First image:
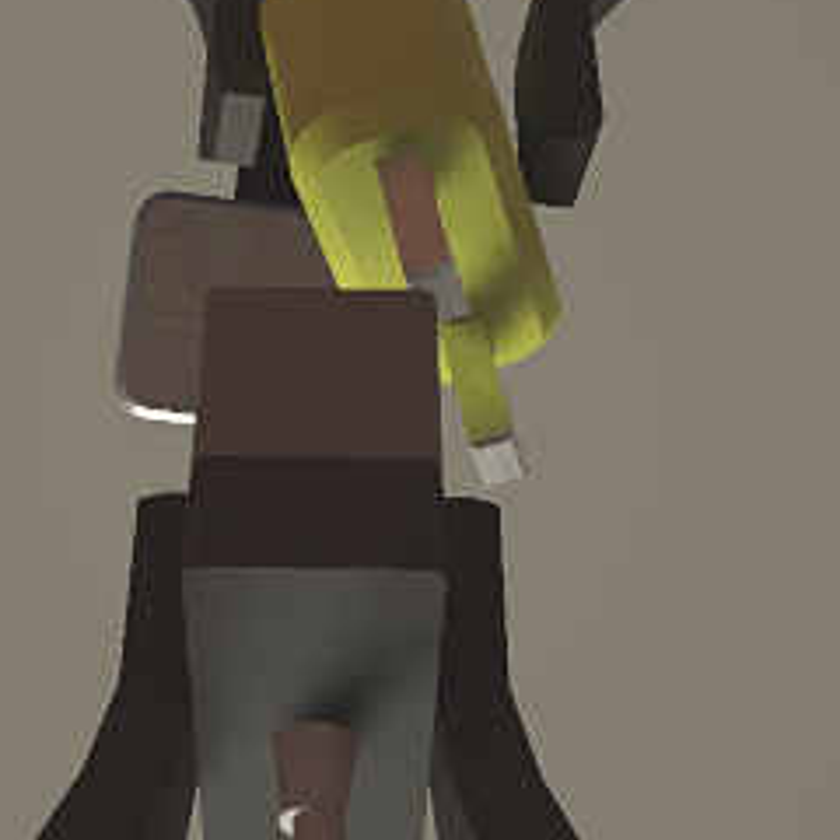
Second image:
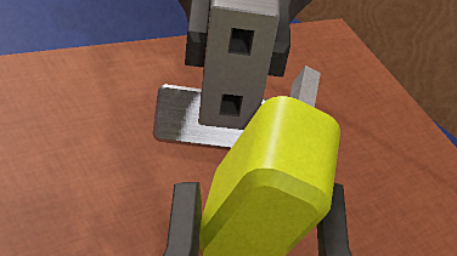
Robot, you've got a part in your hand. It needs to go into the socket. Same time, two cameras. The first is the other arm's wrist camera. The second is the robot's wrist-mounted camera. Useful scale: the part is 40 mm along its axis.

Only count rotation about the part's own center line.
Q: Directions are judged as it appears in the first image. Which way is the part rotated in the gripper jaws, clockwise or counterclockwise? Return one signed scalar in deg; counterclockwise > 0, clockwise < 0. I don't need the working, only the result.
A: 26
